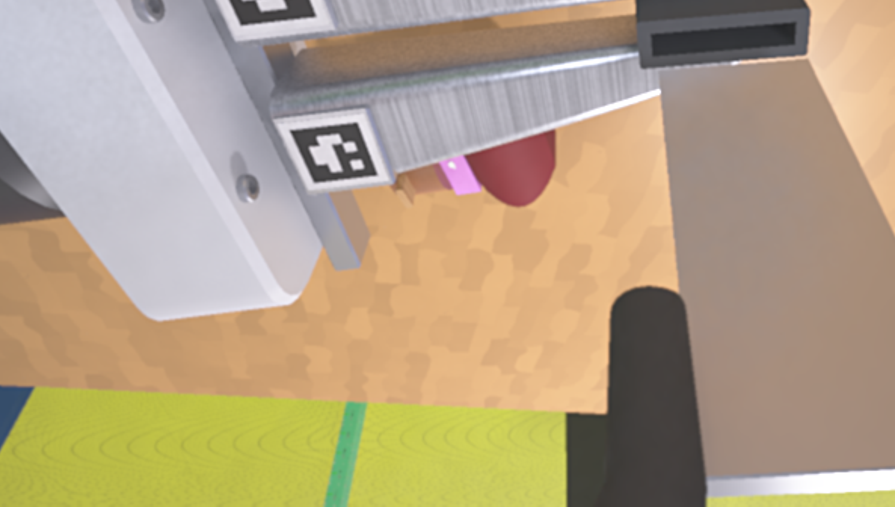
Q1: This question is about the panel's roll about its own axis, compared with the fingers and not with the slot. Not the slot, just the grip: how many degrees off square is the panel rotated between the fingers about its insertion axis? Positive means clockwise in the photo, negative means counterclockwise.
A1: -5°
